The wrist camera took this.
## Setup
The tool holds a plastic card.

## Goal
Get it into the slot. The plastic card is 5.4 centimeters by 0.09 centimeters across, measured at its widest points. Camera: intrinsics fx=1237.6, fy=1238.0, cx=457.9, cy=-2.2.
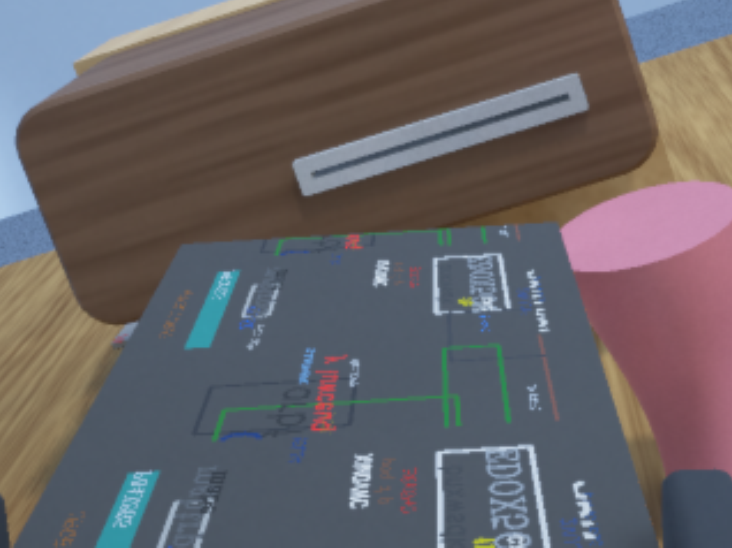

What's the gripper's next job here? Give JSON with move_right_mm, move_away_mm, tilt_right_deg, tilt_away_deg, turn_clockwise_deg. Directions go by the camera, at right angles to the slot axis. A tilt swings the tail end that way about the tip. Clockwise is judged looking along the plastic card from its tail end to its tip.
{"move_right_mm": 6.8, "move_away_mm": 4.2, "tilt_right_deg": -4, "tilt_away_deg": 2, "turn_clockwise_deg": -15}
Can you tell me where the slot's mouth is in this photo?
(439, 136)
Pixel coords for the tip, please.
(370, 235)
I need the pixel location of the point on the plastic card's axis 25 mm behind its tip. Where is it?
(361, 304)
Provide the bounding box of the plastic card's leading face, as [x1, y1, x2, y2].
[191, 222, 548, 249]
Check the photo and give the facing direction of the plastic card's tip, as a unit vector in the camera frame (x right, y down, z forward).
[-0.02, -0.15, 0.99]
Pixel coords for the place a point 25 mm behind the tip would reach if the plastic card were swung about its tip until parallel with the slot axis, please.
(346, 308)
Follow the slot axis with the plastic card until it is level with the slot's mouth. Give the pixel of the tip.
(411, 108)
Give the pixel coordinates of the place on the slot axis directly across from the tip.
(408, 274)
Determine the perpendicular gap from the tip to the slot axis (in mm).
8.0
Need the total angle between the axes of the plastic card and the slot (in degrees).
4
